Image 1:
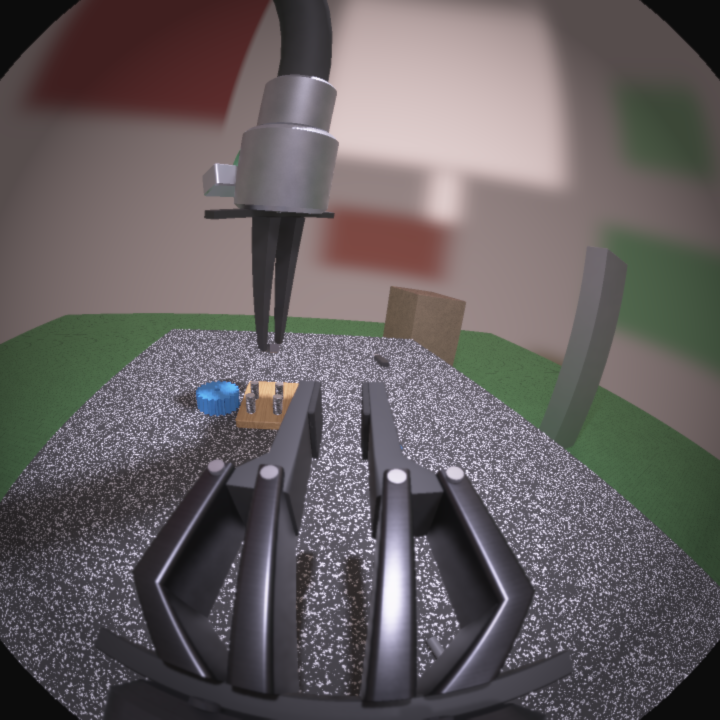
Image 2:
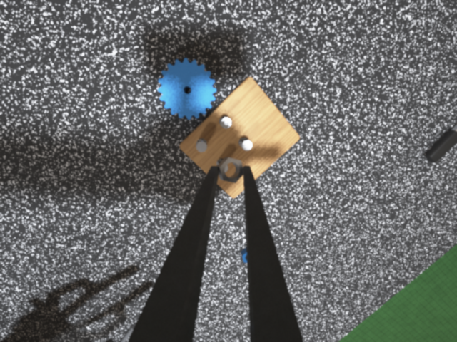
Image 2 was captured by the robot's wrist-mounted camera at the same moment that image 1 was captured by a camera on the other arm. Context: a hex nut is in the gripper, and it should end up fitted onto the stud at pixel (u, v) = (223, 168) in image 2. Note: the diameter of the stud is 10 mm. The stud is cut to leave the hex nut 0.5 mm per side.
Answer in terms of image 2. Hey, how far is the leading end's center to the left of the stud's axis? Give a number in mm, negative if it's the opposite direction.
-3.8

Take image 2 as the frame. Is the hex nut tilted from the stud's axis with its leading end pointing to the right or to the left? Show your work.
Leading end at [228, 169]
10 mm back along its center line: [232, 170]
If it were straight, that would be at [230, 173]
The difference has a component of 3.6 px to the right
At about 1.48 px/mm, that's 3.6 / 1.48 = 2.4 mm
Its rear end leans asin(2.4 / 10) = 14° that way, so its leading end points to the left
Answer: left

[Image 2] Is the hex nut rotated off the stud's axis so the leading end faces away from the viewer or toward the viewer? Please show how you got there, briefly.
Leading end at [228, 169]
10 mm back along its center line: [232, 170]
If it were straight, that would be at [230, 173]
The difference has a component of 1.6 px toward the viewer
At about 1.4 px/mm, that's 1.6 / 1.4 = 1.1 mm
Its rear end leans asin(1.1 / 10) = 6° that way, so its leading end points away from the viewer
Answer: away

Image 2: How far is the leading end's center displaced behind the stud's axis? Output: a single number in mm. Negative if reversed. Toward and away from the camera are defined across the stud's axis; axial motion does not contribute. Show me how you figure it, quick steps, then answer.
Image 2: leading end at [228, 169], stud at [223, 168]
Image 1: leading end at [270, 352], stud at [277, 396]
Let g be the gap along the axis, d the offset away from image 2's camera, and s the offset to the right in image 2
s ≈ 3.8 mm
In image 2 it looks 2.1 mm out along the axis: 0.29 g + 0.96 d - 0.03 s = 2.1
In image 1 it looks 41.7 mm out along the axis: 0.89 g - 0.21 d + 0.41 s = 41.7
Solving: g = 42.6 mm, d = -10.6 mm
Answer: -10.6
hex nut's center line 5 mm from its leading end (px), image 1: [270, 347]
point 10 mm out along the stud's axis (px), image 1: [277, 387]
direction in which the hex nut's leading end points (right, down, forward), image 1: [-0.06, 1.00, 0.07]
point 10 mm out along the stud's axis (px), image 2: [224, 171]
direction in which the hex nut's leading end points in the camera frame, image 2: [-0.30, -0.09, 0.95]
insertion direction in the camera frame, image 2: [-0.11, -0.28, 0.95]
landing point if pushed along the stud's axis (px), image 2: [223, 156]
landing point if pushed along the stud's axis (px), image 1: [270, 392]
